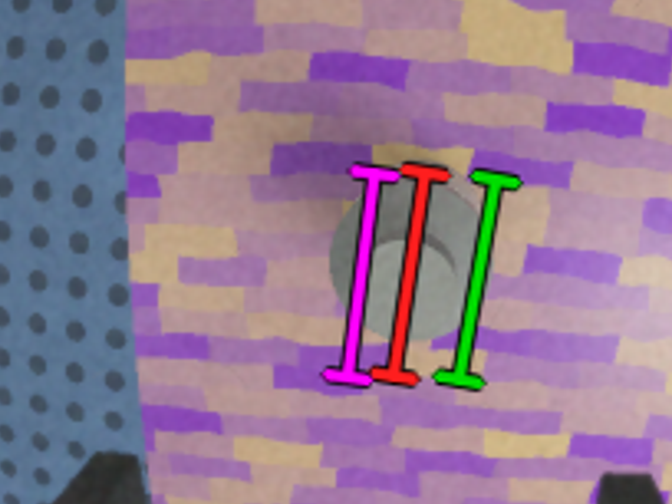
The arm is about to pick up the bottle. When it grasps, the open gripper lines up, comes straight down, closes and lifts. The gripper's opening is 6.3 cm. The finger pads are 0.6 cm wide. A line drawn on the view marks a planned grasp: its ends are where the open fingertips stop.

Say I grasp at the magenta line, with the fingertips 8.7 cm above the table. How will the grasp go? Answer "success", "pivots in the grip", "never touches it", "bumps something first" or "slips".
slips
